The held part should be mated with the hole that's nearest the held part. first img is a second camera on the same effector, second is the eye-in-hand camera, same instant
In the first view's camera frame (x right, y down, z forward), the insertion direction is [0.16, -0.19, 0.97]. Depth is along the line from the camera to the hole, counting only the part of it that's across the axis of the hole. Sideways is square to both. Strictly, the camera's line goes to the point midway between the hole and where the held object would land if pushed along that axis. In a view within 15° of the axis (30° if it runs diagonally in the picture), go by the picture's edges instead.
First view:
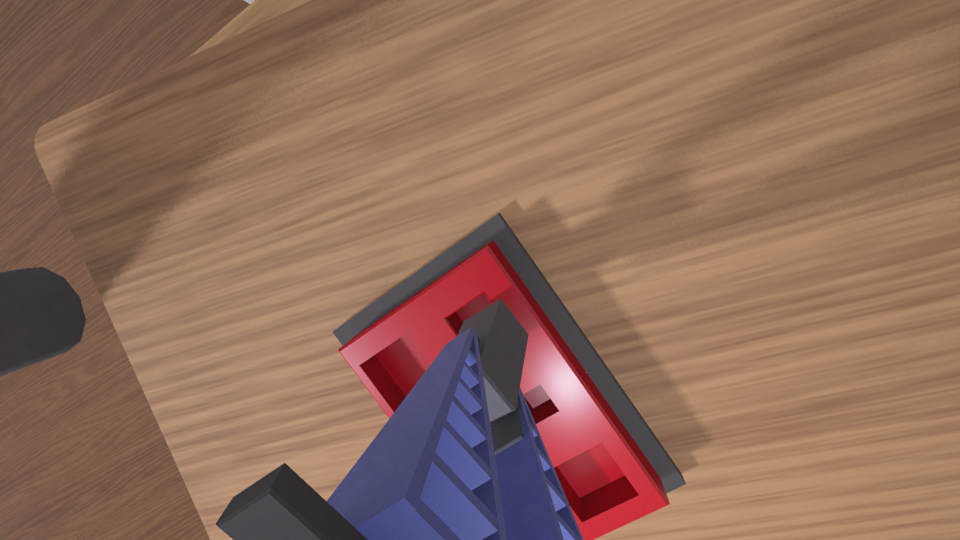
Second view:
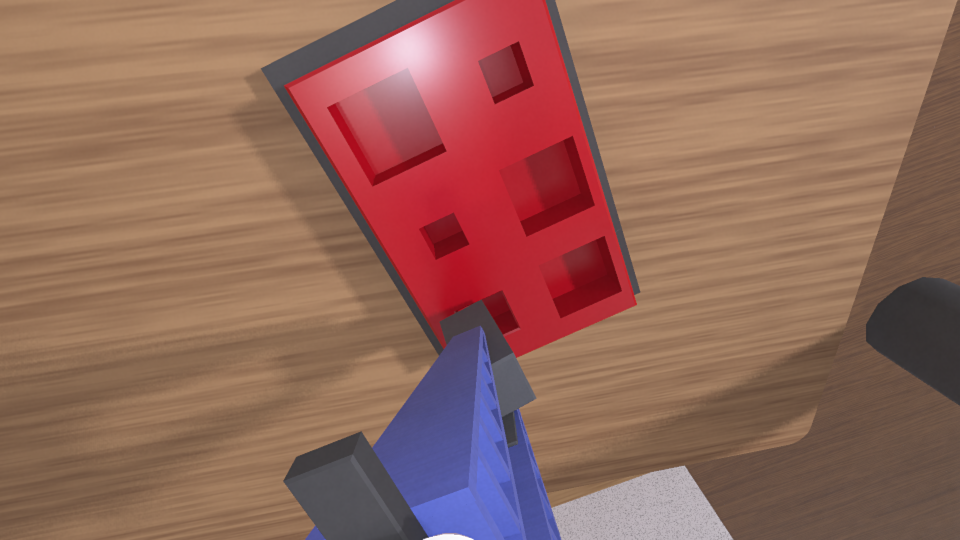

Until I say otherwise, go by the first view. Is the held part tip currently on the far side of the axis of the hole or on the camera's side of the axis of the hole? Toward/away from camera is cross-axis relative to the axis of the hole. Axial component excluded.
Camera's side
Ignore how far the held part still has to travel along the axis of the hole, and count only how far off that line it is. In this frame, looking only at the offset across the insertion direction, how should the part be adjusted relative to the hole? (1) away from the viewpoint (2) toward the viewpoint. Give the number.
1
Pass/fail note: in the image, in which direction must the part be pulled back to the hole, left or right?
Left
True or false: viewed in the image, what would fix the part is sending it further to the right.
False
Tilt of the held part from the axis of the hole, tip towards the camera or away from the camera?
Towards
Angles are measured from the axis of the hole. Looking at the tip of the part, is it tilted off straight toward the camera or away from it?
Toward
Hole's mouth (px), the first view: (478, 325)
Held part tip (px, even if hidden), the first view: (496, 326)
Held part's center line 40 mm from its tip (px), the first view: (483, 368)
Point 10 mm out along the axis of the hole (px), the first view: (475, 331)
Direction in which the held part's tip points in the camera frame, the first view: [0.19, -0.36, 0.91]
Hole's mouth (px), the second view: (488, 320)
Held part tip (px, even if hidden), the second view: (470, 328)
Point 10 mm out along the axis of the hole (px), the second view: (491, 330)
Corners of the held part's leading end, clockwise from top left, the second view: (441, 321), (479, 301), (496, 335), (460, 354)
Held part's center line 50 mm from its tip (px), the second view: (491, 374)
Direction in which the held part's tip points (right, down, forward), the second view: [-0.21, -0.28, 0.94]
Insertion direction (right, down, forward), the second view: [-0.14, -0.44, 0.89]
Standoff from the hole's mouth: 6.5 mm
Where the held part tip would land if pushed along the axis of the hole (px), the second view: (468, 321)
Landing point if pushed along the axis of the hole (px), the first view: (497, 322)
